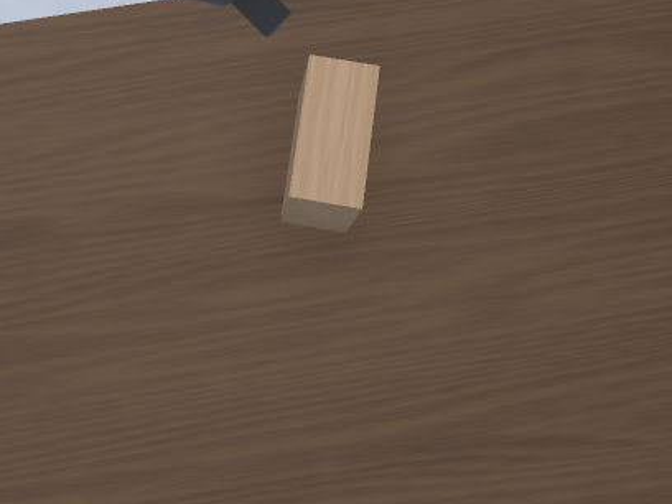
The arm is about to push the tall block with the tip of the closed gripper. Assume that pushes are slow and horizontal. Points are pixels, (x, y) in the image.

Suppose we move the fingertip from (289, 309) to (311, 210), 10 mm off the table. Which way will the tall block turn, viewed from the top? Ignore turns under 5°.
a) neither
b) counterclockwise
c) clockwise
a
